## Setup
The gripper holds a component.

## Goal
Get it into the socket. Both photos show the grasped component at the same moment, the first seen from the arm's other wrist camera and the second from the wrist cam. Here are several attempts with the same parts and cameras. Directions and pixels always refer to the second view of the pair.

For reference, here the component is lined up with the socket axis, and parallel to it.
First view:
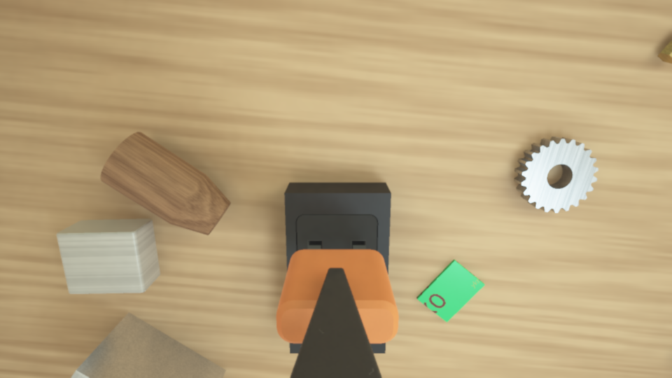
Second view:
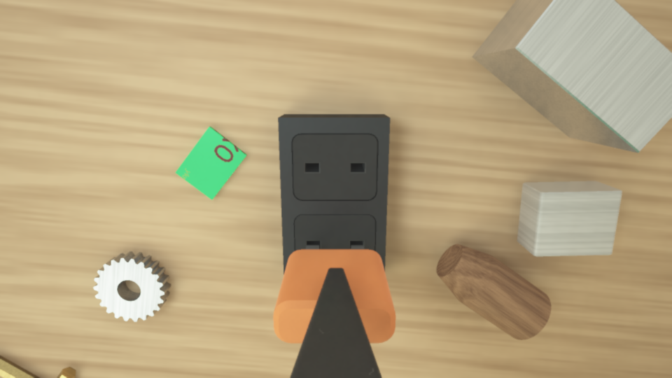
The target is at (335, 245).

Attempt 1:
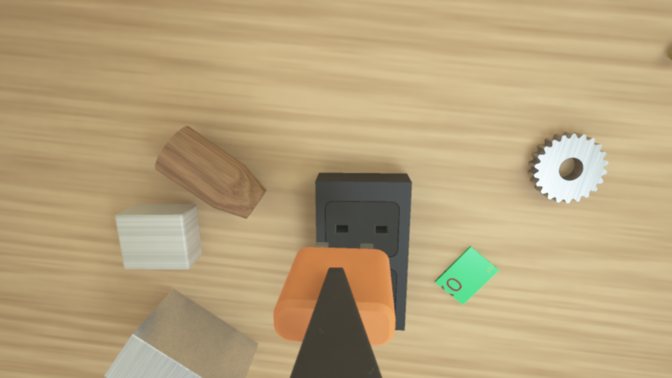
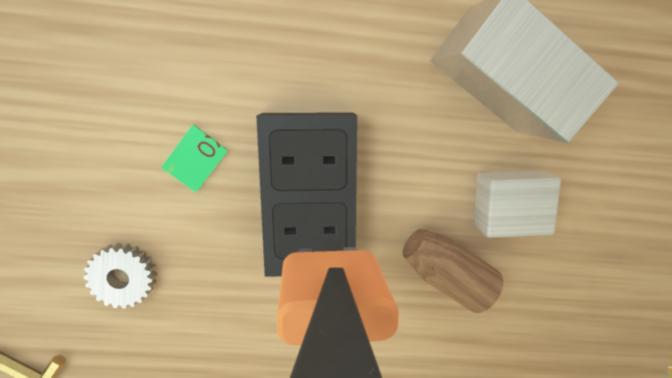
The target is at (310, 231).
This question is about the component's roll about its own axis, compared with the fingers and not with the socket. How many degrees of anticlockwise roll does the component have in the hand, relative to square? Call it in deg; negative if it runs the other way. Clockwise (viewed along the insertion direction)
0
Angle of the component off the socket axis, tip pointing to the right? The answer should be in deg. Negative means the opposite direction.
-2
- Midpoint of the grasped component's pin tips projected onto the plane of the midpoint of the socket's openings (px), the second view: (326, 232)

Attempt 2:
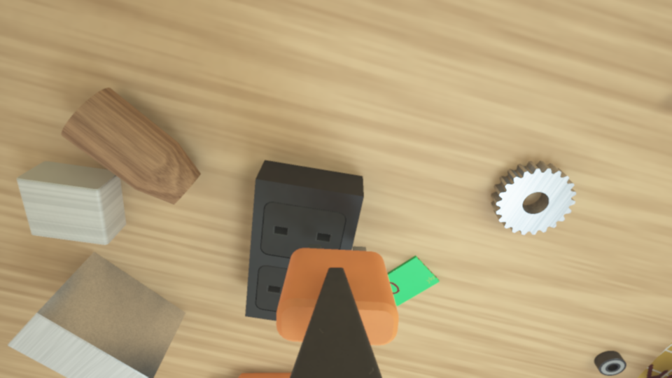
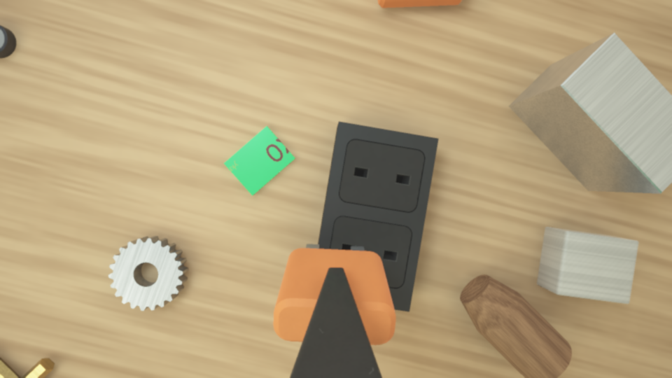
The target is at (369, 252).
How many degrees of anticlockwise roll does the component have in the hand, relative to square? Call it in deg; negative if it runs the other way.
-3
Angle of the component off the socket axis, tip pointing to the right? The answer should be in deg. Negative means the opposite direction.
2
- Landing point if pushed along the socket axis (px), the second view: (334, 246)
